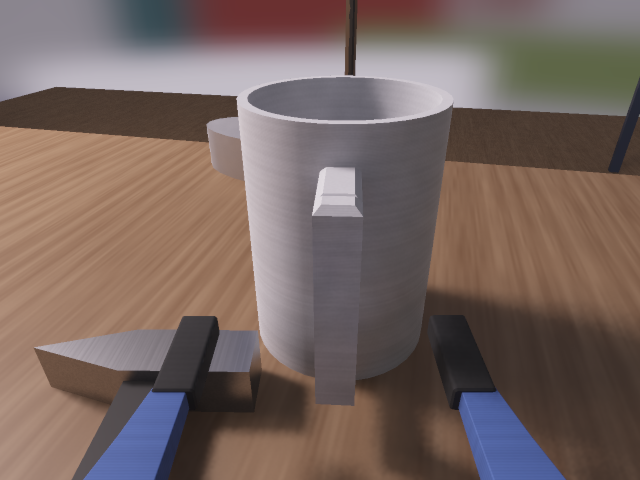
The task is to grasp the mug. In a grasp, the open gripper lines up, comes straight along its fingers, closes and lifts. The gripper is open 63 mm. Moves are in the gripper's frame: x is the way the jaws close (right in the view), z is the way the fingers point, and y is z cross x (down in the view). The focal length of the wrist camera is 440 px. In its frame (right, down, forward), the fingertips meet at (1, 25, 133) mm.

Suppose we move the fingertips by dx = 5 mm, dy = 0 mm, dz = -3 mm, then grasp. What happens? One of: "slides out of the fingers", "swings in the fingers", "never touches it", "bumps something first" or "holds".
holds
